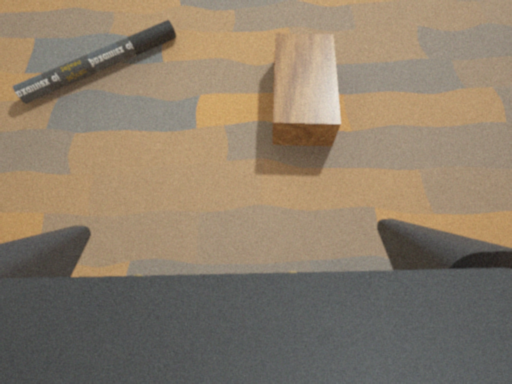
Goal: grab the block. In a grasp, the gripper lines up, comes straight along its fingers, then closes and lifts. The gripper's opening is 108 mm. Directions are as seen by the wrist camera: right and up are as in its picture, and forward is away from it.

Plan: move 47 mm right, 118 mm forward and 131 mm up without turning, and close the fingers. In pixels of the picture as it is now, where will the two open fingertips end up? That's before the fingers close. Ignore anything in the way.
(234, 36) and (379, 32)

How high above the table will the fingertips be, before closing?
43 mm

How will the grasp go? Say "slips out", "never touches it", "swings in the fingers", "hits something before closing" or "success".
never touches it

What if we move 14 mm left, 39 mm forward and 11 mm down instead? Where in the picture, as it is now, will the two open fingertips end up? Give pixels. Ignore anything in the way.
(103, 243) and (319, 238)

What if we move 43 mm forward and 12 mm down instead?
(133, 243) and (345, 239)

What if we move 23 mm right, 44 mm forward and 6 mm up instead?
(180, 209) and (389, 205)

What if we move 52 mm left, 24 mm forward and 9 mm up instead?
(1, 205) and (240, 200)

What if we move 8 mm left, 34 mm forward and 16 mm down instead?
(110, 255) and (333, 250)

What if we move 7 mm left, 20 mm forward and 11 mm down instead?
(97, 251) and (342, 246)

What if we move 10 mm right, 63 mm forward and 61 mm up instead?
(163, 112) and (352, 107)
